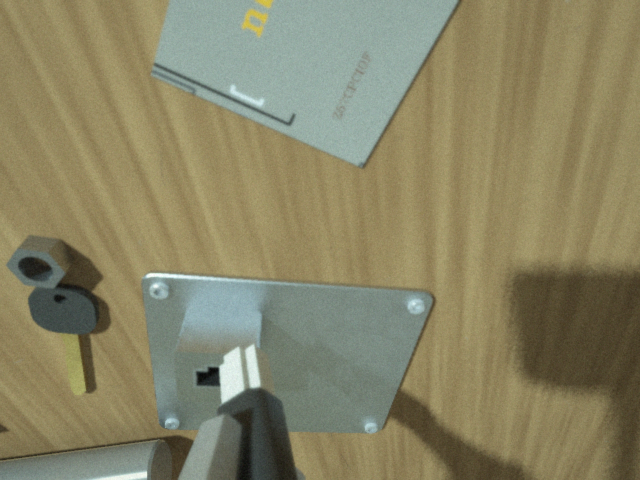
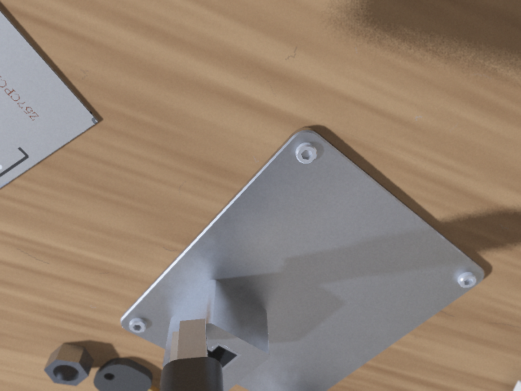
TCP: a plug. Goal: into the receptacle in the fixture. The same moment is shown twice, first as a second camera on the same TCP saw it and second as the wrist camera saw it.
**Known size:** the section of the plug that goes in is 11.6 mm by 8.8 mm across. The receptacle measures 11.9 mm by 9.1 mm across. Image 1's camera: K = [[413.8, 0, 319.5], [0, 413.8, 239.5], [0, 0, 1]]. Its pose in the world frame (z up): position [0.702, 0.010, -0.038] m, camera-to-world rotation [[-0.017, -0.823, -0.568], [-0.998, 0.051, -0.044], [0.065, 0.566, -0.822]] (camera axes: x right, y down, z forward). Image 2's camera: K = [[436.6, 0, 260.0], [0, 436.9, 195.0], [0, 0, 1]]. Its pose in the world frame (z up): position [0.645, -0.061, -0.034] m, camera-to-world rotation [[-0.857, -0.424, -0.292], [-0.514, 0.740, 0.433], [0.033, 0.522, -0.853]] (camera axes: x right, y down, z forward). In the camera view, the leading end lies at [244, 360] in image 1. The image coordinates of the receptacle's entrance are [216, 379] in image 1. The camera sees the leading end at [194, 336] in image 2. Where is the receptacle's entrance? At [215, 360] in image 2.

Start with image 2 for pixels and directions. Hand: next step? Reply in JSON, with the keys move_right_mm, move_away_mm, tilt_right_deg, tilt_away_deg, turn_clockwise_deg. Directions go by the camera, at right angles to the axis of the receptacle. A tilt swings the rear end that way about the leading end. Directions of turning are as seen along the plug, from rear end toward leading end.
{"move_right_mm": 6.6, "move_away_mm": 13.5, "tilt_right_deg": -4, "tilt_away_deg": 10, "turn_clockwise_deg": 40}
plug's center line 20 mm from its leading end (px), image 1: [252, 425]
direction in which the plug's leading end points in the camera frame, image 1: [-0.25, -0.54, 0.80]
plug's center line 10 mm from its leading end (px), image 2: [193, 363]
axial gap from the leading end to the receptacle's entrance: 3 mm
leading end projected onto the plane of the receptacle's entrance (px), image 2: [195, 327]
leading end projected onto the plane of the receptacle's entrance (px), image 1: [245, 351]
